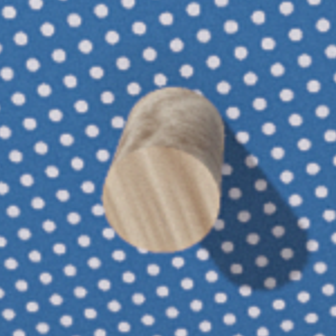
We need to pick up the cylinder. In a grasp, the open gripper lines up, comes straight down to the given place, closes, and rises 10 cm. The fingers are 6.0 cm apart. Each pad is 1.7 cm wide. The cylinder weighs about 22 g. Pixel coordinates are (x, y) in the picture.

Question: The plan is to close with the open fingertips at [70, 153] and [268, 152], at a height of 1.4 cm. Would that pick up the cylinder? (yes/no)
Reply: yes
